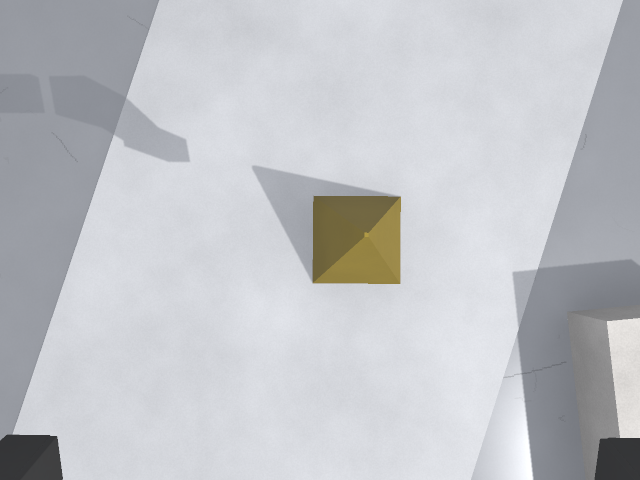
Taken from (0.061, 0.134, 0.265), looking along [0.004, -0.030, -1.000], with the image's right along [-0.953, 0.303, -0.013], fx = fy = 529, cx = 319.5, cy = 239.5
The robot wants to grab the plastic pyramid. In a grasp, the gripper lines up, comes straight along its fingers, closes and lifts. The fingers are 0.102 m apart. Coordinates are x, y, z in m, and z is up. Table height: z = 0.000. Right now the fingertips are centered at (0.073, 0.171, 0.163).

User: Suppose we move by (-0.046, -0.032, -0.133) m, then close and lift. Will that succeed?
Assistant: Yes
